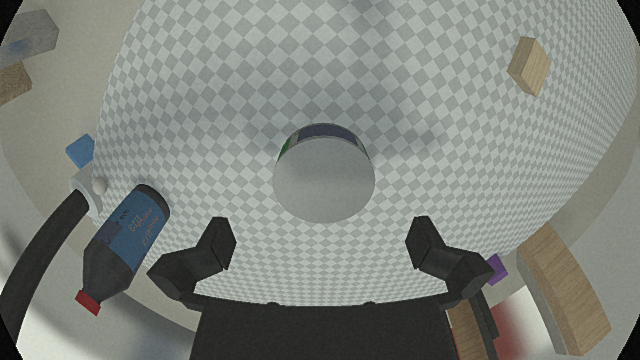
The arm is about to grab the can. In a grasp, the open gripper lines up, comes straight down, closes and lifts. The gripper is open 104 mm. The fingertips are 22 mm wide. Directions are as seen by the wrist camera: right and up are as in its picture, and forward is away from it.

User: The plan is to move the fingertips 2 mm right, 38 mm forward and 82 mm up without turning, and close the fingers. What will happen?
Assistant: The fingers miss it, and close on air.

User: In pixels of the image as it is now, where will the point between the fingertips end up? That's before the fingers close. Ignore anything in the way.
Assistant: (323, 109)

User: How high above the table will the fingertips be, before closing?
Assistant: 19 mm
